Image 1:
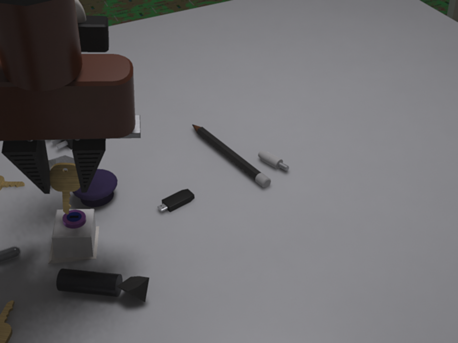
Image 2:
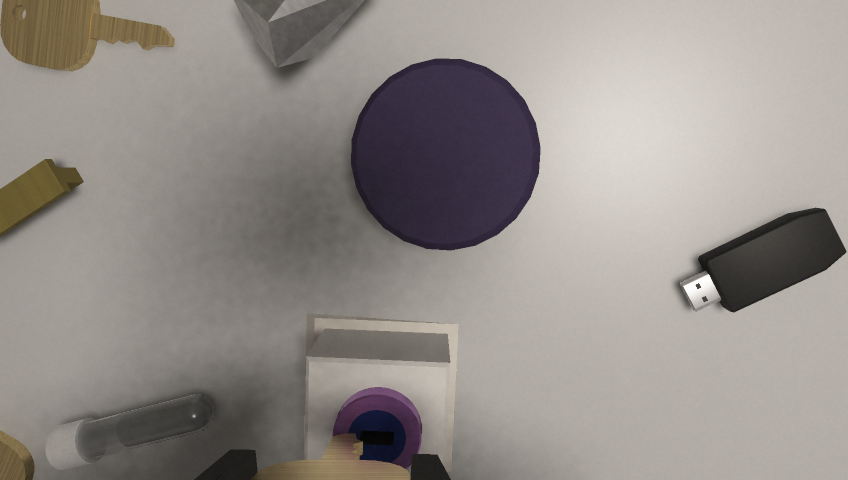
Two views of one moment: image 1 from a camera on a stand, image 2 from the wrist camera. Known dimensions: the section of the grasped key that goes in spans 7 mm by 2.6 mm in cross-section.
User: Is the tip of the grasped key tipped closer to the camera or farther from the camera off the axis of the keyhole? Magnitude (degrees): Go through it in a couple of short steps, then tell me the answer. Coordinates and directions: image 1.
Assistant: If it were straight, the grasped key would be seen about 49° from end-on
It's seen about 60° from end-on
Its back end leans 60 - 49 = 11° farther from the camera, so its tip points closer to the camera
So: 11 degrees closer
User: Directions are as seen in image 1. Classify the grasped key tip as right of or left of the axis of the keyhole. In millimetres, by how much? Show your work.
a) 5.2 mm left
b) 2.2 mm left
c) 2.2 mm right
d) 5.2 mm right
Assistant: Tip at (67, 213), keyhole at (74, 216)
Gap along the axis ≈ 3.3 mm
Pushed straight in, it lands at (67, 216)
Its miss has a component of 6.2 px left
Scale that way ≈ 1.19 px/mm
Offset = 6.2 / 1.19 = 5.2 mm
So: a
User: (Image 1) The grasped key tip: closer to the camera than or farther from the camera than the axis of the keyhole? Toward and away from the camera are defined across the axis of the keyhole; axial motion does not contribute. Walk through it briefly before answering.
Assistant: Image 1: tip at (67, 213), keyhole at (74, 216)
Image 2: tip at (350, 439), keyhole at (376, 437)
Let g be the gap along the axis, d the offset away from image 1's camera, and s the offset to the right in image 1
s ≈ -5.2 mm
In image 1 it looks 3.7 mm out along the axis: 0.75 g + 0.67 d = 3.7
In image 2 it looks 1.4 mm out along the axis: 0.43 g - 0.85 d - 0.29 s = 1.4
Solving: g = 3.3 mm, d = 1.8 mm
So: farther
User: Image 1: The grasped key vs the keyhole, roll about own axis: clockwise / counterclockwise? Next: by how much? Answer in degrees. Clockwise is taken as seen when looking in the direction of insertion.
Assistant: 1 degree counterclockwise
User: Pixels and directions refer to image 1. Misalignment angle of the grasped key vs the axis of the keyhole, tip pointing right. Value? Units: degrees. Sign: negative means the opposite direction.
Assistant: -4
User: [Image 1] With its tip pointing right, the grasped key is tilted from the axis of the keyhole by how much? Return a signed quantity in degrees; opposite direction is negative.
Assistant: -4
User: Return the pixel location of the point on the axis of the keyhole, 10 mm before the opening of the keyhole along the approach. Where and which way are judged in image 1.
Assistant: (73, 208)
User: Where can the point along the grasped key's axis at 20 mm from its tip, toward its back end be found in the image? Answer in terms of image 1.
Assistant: (66, 193)
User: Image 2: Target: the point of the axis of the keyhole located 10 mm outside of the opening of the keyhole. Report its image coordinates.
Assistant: (372, 459)
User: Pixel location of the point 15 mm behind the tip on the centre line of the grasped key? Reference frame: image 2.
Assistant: (343, 458)
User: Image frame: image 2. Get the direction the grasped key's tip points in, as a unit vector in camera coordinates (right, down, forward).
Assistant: [-0.03, 0.08, 1.00]
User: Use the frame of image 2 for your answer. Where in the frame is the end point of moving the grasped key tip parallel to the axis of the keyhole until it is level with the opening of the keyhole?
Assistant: (352, 432)
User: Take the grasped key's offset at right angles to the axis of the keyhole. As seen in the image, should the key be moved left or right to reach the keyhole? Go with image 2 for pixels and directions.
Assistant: Right
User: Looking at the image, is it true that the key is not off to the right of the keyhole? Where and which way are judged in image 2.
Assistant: Yes
